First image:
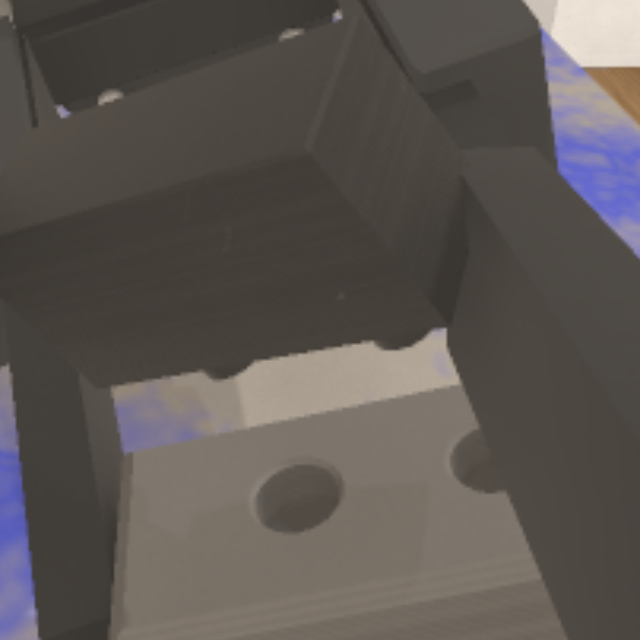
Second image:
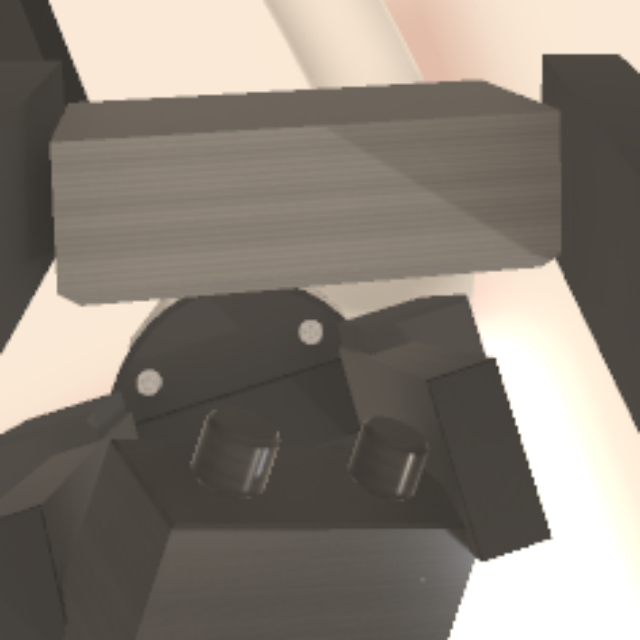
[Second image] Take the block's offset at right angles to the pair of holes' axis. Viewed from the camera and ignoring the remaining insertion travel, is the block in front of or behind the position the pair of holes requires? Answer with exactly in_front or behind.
in_front
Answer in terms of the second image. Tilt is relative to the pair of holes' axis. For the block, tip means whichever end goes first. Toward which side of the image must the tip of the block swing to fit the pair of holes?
Left
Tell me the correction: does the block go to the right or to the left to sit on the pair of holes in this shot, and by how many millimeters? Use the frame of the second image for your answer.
To the right, 3 millimeters
